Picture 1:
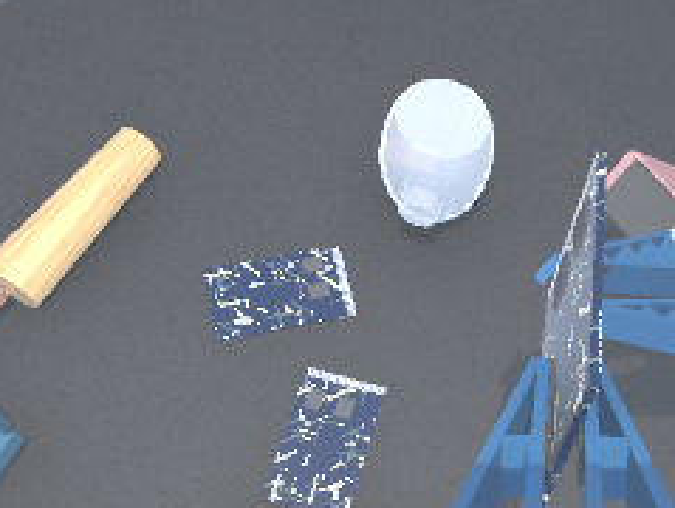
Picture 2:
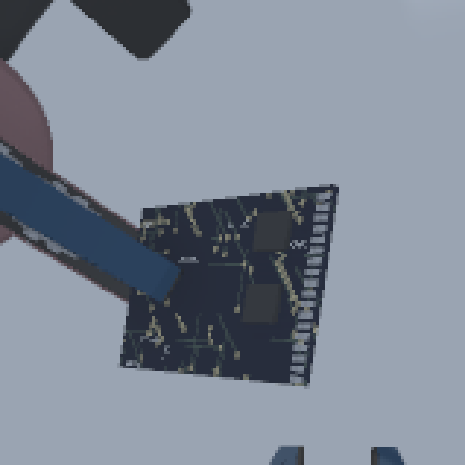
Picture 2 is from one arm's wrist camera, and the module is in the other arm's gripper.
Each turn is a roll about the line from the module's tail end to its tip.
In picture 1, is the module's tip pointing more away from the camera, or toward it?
Away
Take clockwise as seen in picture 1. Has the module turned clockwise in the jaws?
Yes
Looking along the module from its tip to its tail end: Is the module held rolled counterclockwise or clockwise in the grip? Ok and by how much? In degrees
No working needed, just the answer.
Counterclockwise, 15 degrees
